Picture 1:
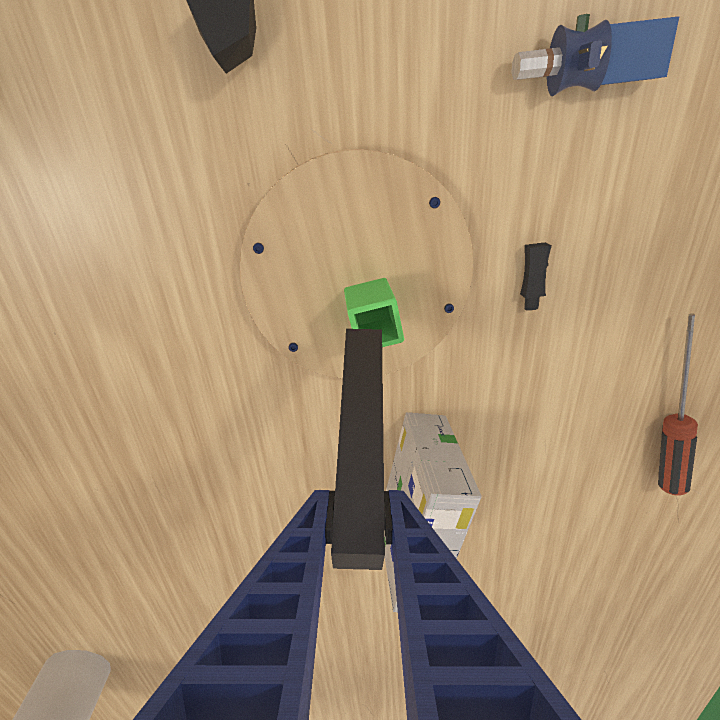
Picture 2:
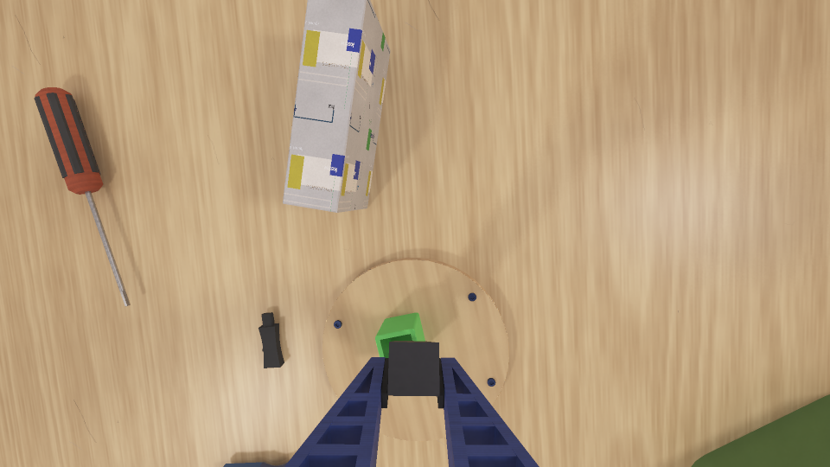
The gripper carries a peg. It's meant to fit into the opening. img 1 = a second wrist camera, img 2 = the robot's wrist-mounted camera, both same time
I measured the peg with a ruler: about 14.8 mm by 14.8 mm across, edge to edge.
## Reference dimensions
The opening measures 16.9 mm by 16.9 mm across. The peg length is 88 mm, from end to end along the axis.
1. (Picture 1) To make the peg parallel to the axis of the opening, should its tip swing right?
No

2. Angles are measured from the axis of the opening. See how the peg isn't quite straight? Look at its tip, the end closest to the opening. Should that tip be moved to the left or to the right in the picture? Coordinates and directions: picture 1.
Left

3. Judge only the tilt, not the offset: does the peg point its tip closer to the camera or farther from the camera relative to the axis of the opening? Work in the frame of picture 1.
Closer

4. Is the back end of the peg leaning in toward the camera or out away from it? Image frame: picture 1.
away

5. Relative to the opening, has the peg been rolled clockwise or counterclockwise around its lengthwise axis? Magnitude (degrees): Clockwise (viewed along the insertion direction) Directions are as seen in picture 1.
Clockwise, 13 deg
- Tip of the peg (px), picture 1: (363, 341)
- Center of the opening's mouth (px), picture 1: (376, 326)
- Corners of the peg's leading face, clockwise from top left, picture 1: (346, 328), (382, 329), (380, 353), (346, 352)
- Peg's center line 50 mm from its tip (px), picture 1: (360, 445)
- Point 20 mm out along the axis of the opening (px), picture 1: (382, 347)
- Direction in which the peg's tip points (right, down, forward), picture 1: [0.03, -0.75, 0.66]
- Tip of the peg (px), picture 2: (409, 356)
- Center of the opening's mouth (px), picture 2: (398, 351)
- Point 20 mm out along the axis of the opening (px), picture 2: (393, 368)
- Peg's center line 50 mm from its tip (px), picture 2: (411, 361)
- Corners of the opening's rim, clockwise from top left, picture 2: (379, 339), (410, 333), (417, 364), (387, 369)
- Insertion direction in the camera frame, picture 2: [0.09, -0.10, 0.99]
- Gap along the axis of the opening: 10.0 mm
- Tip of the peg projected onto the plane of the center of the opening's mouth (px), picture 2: (411, 348)
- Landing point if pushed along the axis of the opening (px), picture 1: (361, 331)
